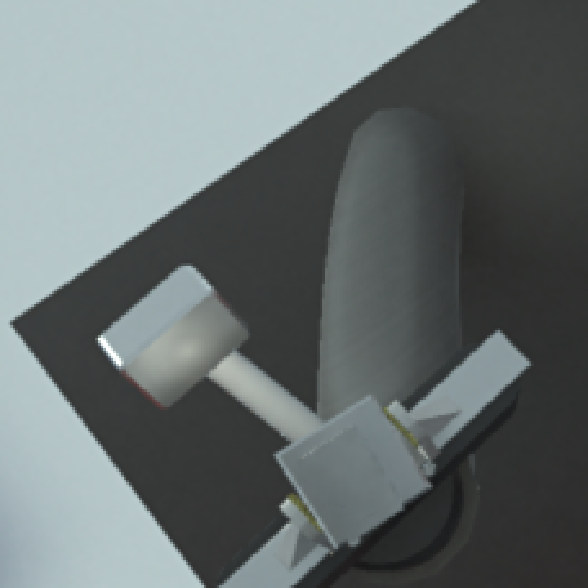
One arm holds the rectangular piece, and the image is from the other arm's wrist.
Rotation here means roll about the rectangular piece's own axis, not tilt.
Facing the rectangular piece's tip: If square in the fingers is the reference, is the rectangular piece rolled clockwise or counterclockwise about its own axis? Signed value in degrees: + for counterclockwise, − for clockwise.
-11
